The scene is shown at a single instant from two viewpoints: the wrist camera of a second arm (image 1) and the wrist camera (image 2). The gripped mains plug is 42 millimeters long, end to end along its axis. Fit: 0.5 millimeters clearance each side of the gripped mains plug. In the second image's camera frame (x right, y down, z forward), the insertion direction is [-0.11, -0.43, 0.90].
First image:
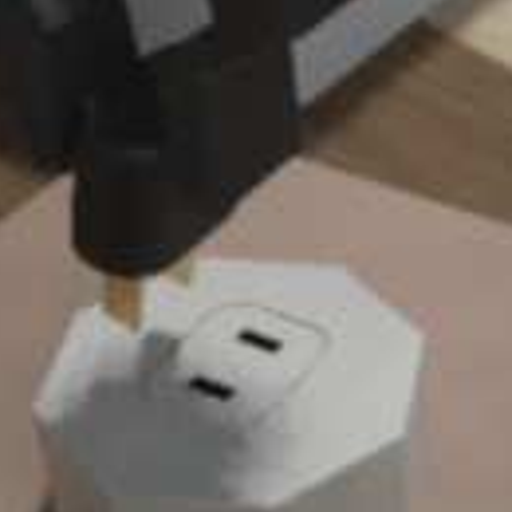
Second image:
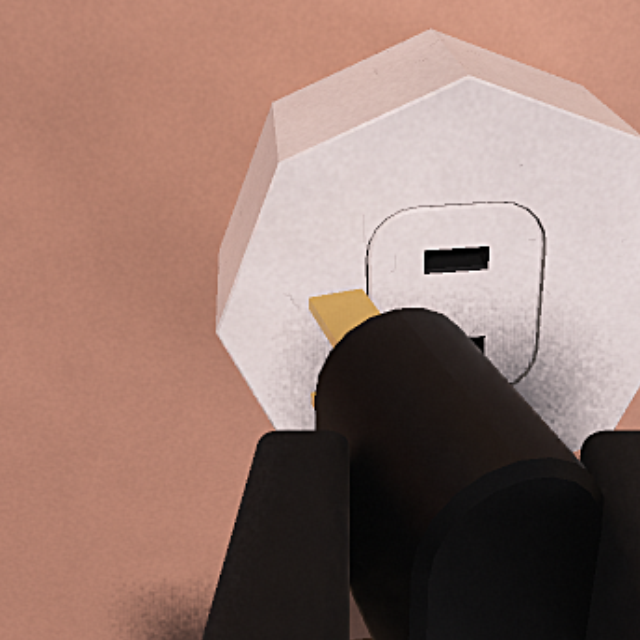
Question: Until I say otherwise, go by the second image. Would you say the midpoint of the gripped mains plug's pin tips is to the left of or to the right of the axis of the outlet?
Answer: left

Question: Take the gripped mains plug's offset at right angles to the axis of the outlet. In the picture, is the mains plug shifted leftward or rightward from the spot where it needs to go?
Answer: It's shifted leftward.

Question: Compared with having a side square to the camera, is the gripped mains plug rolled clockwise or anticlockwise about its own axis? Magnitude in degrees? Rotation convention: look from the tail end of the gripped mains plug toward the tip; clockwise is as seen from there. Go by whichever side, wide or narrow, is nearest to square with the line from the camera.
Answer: clockwise, 27°

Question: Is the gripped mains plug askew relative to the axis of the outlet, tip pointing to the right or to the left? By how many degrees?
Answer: left, 13°

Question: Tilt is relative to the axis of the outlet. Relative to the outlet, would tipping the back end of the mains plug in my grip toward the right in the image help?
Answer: No
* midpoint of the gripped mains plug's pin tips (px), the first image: x=148, y=299
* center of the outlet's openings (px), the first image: x=235, y=364
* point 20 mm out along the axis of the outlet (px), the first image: x=223, y=263
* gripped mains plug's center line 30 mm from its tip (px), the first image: x=162, y=157
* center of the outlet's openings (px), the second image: x=455, y=305
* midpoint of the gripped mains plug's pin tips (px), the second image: x=335, y=345
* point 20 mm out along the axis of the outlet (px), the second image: x=495, y=401
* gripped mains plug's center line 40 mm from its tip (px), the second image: x=498, y=601
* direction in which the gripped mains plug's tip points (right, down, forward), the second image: [-0.34, -0.40, 0.85]
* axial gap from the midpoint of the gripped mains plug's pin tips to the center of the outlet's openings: 7 mm
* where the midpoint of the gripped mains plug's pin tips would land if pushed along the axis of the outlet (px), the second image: x=329, y=315
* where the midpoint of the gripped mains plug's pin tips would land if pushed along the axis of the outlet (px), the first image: x=153, y=333
